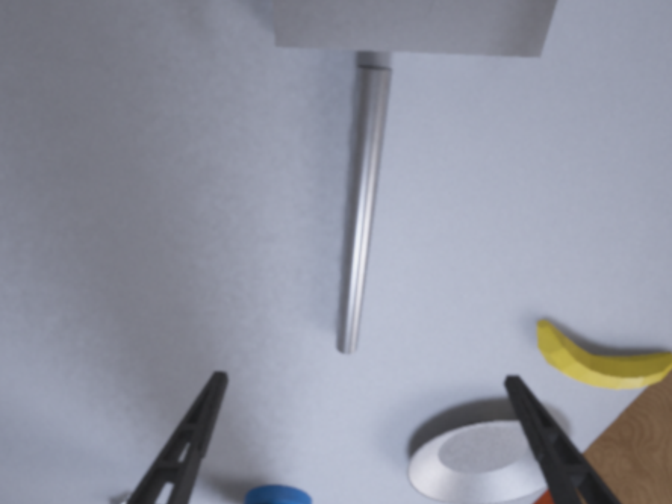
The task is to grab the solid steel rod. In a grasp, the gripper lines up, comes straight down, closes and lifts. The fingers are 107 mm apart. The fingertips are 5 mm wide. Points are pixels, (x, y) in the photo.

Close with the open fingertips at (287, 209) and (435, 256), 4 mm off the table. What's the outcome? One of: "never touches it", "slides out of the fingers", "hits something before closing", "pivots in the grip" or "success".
success
